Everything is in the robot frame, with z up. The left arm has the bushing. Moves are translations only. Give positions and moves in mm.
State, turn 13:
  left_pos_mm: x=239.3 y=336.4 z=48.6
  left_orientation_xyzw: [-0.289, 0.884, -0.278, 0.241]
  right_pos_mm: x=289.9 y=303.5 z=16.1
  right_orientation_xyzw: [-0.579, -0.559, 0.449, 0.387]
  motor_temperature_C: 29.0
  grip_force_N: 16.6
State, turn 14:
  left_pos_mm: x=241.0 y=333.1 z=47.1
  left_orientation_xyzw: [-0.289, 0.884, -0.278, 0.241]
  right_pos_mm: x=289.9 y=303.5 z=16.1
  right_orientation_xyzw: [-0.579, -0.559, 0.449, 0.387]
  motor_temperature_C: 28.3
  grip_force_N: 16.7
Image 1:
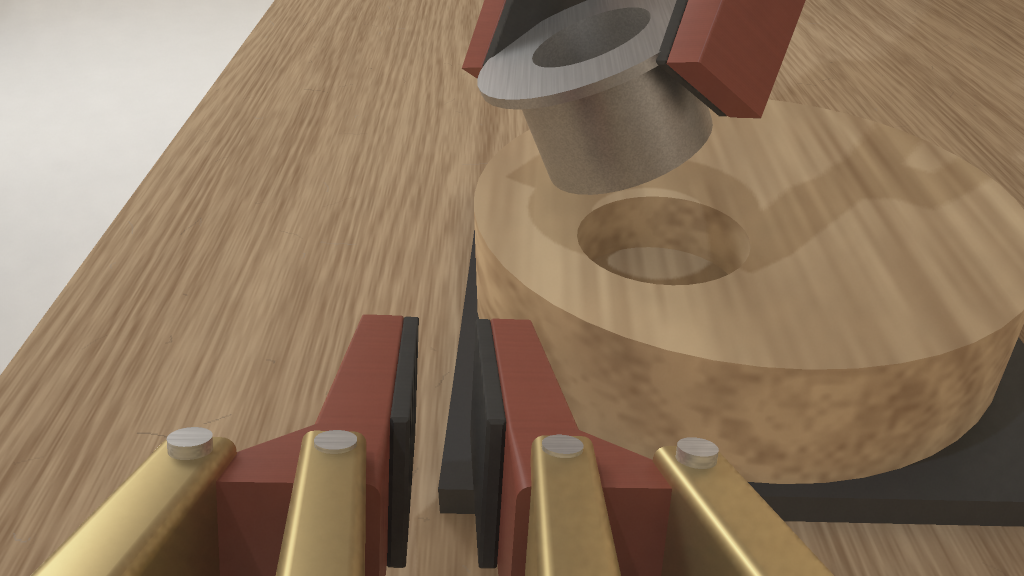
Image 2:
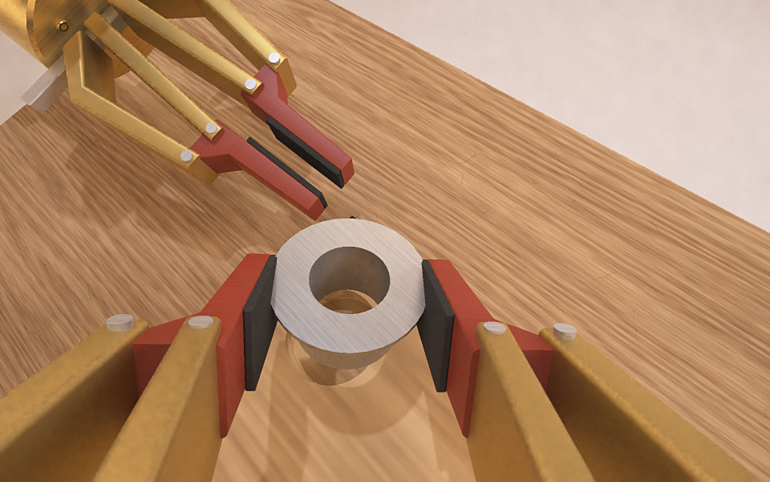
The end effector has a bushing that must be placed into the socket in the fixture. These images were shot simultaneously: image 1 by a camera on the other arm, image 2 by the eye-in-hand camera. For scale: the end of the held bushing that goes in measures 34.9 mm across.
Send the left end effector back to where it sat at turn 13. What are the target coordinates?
x=239.3 y=336.4 z=48.6
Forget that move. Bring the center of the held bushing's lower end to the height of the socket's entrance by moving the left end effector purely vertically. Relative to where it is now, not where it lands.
x=0.0 y=0.0 z=-17.7
